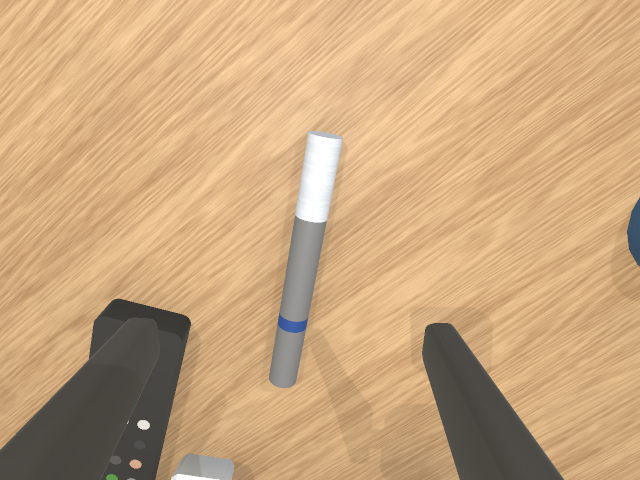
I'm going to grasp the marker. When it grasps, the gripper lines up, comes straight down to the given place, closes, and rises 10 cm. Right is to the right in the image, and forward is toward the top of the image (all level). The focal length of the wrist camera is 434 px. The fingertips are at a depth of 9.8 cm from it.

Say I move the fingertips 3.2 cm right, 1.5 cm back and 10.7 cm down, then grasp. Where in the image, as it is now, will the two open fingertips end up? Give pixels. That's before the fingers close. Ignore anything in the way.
(309, 230) and (436, 233)

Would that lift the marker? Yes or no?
No

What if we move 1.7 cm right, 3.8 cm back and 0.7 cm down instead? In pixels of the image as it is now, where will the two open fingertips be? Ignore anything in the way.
(250, 439) and (468, 442)

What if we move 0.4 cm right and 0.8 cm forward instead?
(171, 305) and (444, 310)

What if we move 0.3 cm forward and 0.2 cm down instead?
(160, 318) and (422, 323)

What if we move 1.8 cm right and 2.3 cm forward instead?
(231, 241) and (520, 247)

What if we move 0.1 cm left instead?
(155, 336) and (420, 341)

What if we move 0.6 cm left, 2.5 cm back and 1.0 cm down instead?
(160, 394) and (383, 397)

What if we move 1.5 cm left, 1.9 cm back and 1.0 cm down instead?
(125, 377) and (353, 380)
